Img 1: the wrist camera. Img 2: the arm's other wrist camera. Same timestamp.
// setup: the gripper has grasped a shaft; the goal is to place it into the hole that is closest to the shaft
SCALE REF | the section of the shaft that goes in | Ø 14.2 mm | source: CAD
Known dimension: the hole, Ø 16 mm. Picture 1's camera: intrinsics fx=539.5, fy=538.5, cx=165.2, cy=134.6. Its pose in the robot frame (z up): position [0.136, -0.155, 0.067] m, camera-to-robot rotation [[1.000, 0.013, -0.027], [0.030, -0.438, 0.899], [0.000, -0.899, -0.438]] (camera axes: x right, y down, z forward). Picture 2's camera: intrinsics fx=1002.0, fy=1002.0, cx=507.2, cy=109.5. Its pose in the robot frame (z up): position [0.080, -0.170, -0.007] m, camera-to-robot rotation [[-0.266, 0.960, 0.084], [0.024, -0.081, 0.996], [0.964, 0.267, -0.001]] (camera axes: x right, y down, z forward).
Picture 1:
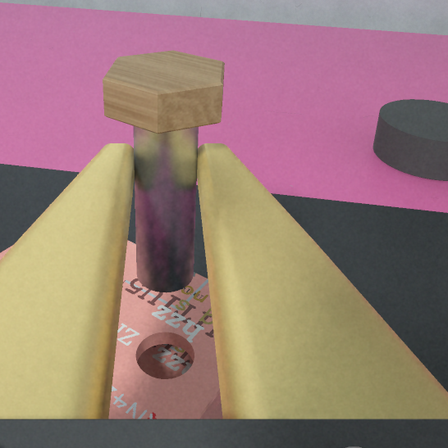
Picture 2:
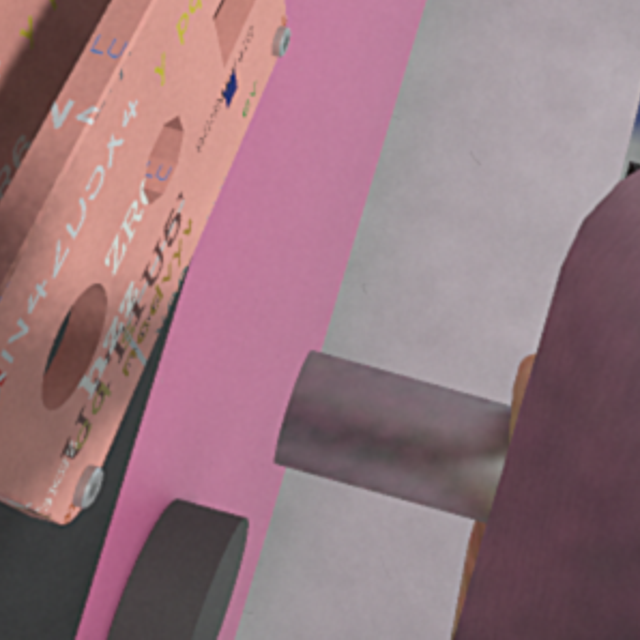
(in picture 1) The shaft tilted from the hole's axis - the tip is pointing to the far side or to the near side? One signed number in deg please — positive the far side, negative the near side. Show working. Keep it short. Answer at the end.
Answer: Tip at (165, 272)
50 mm back along its center line: (166, 84)
If it were straight, that would be at (164, 84)
The difference has a component of 0.5 px to the far side
At about 1.69 px/mm, that's 0.5 / 1.69 = 0.3 mm
Its rear end leans asin(0.3 / 50) = 0° that way
=> 0
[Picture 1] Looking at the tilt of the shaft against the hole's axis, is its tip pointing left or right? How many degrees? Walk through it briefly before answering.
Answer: Tip at (165, 272)
50 mm back along its center line: (166, 84)
If it were straight, that would be at (164, 84)
The difference has a component of 1.2 px right
At about 4.78 px/mm, that's 1.2 / 4.78 = 0.3 mm
Its rear end leans asin(0.3 / 50) = 0° that way
=> 0 deg
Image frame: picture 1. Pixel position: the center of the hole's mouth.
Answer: (165, 354)
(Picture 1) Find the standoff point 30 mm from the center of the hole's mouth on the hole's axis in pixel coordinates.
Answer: (165, 267)
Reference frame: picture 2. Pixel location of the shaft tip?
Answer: (294, 405)
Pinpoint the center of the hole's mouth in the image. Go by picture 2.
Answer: (76, 346)
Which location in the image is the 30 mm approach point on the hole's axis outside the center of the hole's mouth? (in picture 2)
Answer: (308, 410)
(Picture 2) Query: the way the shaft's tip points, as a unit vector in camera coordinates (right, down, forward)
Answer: [-0.96, -0.27, 0.00]
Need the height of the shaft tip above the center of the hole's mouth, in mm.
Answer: 28.1 mm
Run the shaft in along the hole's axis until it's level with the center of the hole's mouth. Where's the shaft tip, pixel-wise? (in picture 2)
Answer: (76, 345)
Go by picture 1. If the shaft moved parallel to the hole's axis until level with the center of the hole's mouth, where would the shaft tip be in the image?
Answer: (165, 353)
